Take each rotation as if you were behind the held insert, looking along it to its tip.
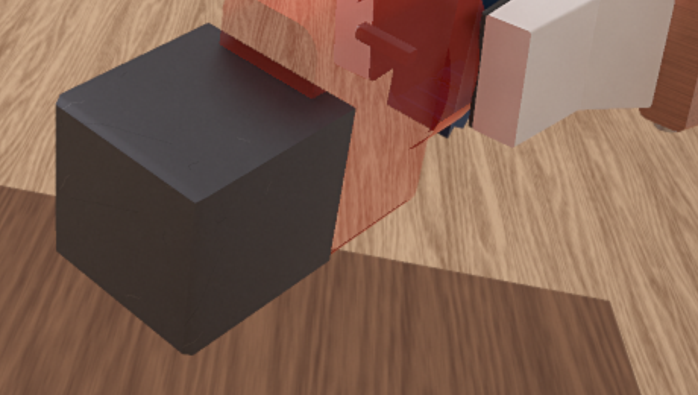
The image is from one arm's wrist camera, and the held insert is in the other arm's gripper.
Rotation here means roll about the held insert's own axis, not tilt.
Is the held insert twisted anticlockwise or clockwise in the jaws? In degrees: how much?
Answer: 4° anticlockwise
